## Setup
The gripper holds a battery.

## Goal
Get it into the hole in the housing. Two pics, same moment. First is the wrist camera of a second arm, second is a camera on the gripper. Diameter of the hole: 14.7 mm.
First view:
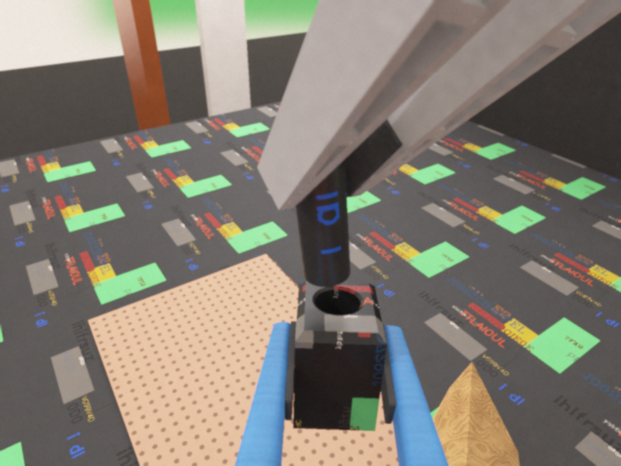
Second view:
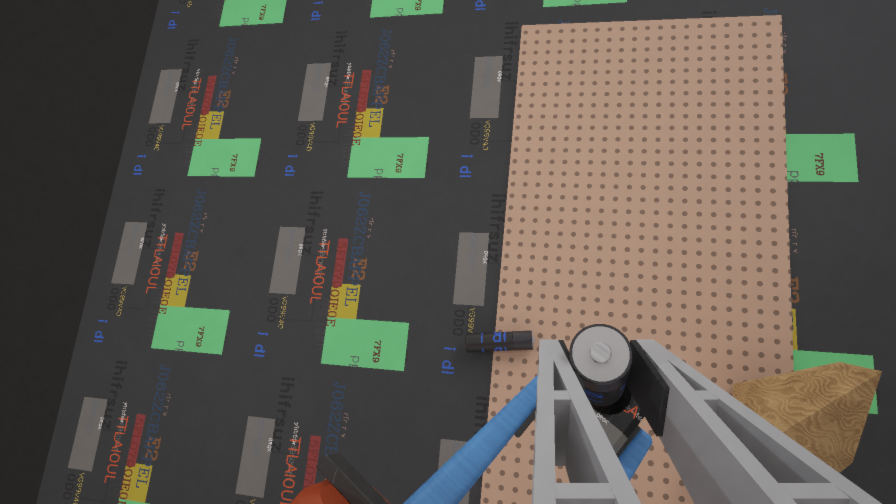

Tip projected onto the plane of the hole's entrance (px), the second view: (595, 387)
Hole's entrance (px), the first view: (338, 300)
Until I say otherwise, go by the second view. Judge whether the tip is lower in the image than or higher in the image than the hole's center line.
Higher
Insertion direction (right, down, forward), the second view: [0.11, 0.35, 0.93]
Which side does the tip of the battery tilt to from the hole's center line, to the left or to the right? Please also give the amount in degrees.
Right, 9°
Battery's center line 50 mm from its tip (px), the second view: (600, 353)
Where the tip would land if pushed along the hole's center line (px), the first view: (325, 302)
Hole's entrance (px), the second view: (608, 391)
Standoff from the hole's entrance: 10.9 mm
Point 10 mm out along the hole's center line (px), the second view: (614, 387)
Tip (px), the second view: (600, 382)
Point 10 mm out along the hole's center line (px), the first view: (339, 273)
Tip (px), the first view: (327, 273)
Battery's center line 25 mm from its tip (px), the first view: (321, 200)
